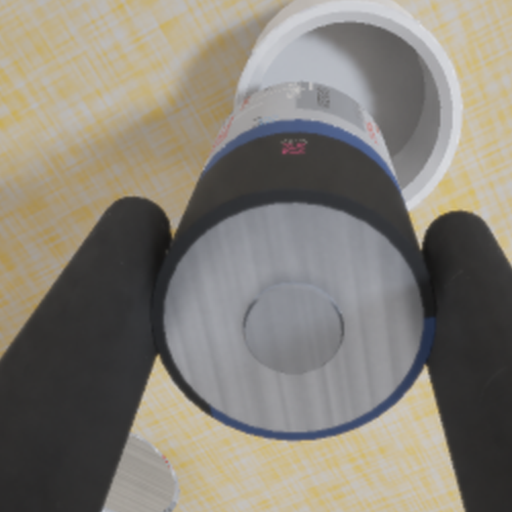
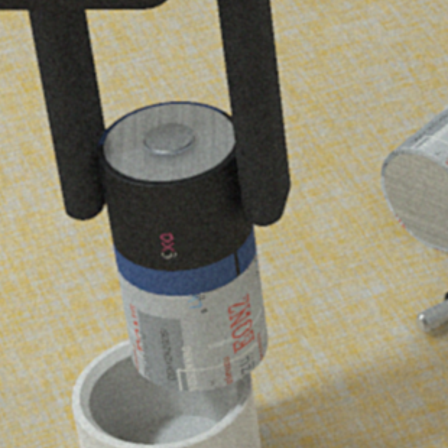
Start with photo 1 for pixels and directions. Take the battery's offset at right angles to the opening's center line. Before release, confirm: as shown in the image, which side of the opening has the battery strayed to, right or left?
Left

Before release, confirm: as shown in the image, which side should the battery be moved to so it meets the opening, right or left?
Right

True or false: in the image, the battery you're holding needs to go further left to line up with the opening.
False

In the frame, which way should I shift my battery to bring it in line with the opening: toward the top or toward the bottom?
top

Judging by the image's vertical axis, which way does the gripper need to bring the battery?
Up
